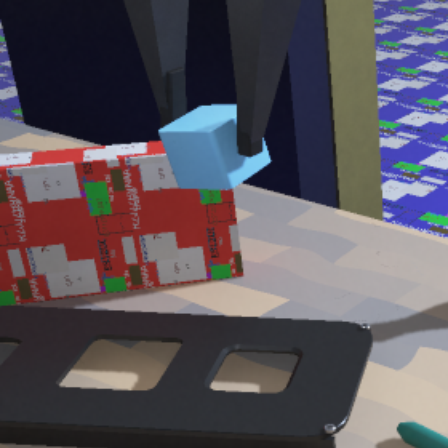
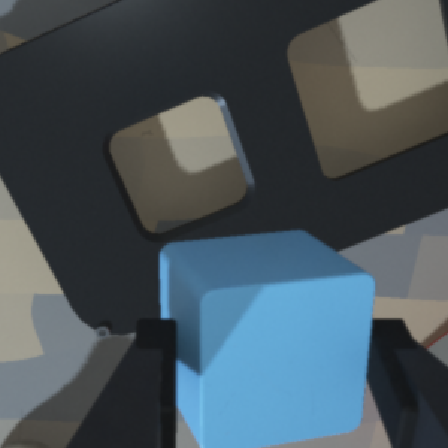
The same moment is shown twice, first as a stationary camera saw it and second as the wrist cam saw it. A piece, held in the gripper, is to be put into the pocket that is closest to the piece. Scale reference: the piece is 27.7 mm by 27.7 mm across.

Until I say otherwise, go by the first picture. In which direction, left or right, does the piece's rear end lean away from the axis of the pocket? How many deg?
11° left
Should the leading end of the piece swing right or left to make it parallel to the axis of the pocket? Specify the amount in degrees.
11° left
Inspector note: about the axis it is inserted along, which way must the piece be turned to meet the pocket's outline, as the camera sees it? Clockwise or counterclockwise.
counterclockwise
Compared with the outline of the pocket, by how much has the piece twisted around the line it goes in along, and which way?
Clockwise, 22°.
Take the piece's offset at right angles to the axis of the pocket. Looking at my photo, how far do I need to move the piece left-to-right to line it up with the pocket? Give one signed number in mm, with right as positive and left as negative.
+1.8 mm
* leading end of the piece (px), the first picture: (225, 174)
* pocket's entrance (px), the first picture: (254, 367)
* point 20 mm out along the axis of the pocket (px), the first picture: (249, 329)
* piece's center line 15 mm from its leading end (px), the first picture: (213, 139)
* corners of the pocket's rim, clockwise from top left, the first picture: (228, 346), (300, 349), (282, 391), (205, 387)
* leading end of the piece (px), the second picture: (235, 310)
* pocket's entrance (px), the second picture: (180, 170)
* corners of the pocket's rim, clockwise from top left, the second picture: (103, 139), (214, 91), (253, 199), (149, 241)
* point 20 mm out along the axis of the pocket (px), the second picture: (187, 191)
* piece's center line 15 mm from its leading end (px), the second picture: (265, 343)
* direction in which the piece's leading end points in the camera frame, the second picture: [-0.27, -0.40, 0.88]
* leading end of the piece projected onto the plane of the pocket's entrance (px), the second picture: (184, 164)
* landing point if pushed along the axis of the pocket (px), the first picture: (250, 368)
